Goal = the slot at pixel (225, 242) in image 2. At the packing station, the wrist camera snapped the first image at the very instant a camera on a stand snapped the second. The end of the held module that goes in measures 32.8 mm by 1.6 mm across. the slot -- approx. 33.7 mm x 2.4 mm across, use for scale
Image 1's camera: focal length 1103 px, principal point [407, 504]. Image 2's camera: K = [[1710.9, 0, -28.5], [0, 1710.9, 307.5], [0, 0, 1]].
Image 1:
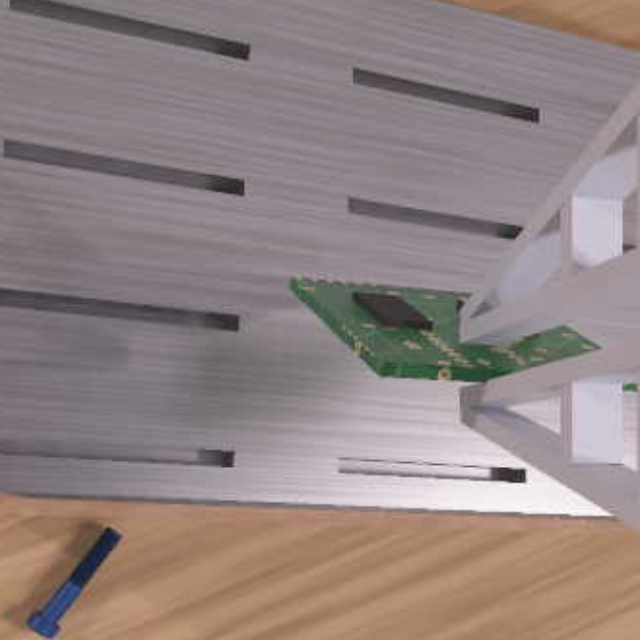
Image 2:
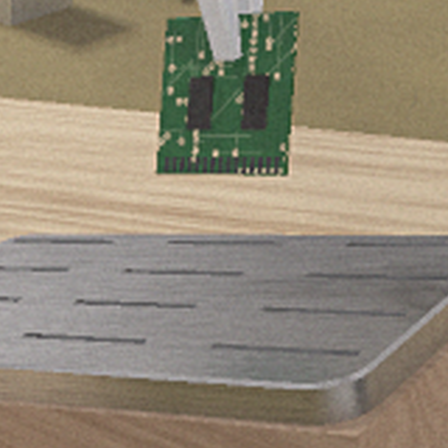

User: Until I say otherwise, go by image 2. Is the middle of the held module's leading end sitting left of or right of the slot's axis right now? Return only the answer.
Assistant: right

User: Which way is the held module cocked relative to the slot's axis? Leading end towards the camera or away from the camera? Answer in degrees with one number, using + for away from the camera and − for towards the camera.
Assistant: -20

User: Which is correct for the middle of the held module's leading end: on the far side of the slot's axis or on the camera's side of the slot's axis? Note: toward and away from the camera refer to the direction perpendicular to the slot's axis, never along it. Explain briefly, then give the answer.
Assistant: Image 2: leading end at [220, 175], slot at [225, 242]
Image 1: leading end at [407, 292], slot at [436, 470]
Let g be the gap along the axis, d the offset away from image 2's camera, and s the offset to the right in image 2
s ≈ 1.7 mm
In image 2 it looks 15.0 mm out along the axis: 0.96 g + 0.3 d = 15.0
In image 1 it looks -24.0 mm across the axis (down is positive): 0.88 d + 0.48 s = -24.0
Solving: g = 24.4 mm, d = -28.2 mm
Answer: camera's side

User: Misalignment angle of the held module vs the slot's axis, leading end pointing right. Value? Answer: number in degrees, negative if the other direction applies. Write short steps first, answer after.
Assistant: Leading end at [220, 175]
20 mm back along its center line: [226, 85]
If it were straight, that would be at [203, 88]
The difference has a component of 23.0 px right
At about 4.58 px/mm, that's 23.0 / 4.58 = 5.0 mm
Its tail end leans asin(5.0 / 20) = 14° that way, so its leading end points left
Answer: -14

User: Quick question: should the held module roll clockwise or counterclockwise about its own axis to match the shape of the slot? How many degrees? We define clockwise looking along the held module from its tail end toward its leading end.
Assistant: clockwise, 2°

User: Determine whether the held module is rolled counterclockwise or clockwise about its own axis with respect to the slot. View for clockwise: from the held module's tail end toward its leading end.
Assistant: counterclockwise
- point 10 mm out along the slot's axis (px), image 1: [465, 469]
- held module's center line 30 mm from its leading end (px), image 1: [501, 361]
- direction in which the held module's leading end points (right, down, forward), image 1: [-0.35, -0.42, 0.84]
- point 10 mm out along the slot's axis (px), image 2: [217, 203]
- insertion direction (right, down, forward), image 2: [0.22, 0.93, 0.30]
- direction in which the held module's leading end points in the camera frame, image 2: [-0.07, 1.00, 0.00]
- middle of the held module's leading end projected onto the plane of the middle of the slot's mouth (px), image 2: [239, 277]
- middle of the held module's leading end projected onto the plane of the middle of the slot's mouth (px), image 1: [340, 319]
